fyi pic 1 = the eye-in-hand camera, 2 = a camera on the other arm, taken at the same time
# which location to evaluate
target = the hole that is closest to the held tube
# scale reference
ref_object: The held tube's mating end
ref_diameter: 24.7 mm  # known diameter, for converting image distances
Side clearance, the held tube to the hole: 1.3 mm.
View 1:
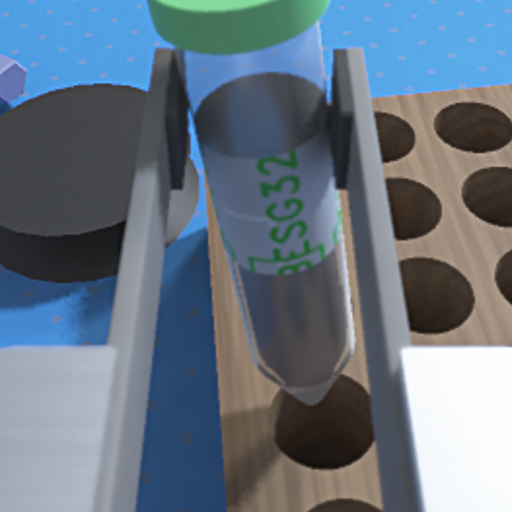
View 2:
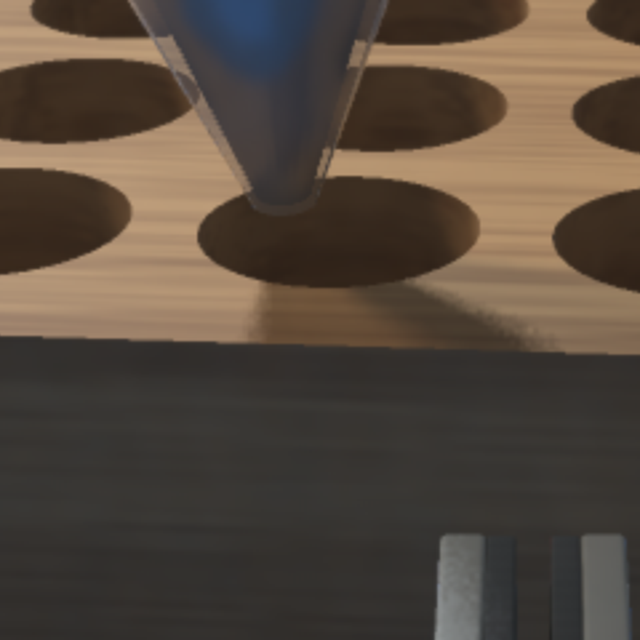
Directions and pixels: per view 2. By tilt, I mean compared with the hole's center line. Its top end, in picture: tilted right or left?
left
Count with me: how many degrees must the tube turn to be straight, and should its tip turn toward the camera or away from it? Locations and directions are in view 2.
5 degrees, toward the camera.
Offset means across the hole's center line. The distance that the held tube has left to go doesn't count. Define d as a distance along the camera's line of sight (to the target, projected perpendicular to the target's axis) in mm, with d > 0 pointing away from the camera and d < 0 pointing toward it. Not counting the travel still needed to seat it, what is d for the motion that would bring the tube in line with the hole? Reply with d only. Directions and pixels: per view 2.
1
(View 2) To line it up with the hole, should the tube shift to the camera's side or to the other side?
the other side
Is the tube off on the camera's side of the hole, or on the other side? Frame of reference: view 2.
the camera's side
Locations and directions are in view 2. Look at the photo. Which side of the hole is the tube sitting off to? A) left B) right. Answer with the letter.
A
